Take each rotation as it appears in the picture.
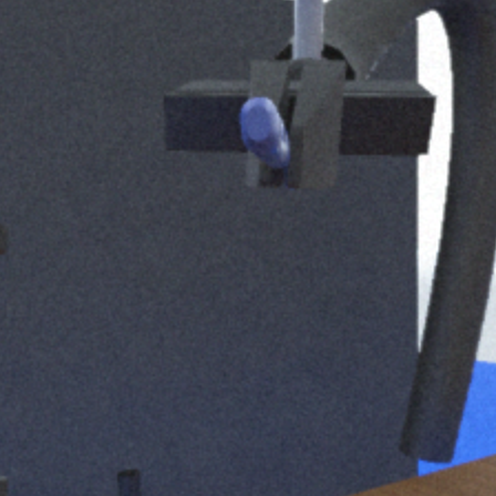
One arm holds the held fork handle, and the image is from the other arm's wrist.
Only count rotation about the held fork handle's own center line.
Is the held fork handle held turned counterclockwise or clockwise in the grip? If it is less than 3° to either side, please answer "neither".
counterclockwise
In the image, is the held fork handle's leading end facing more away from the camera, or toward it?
toward
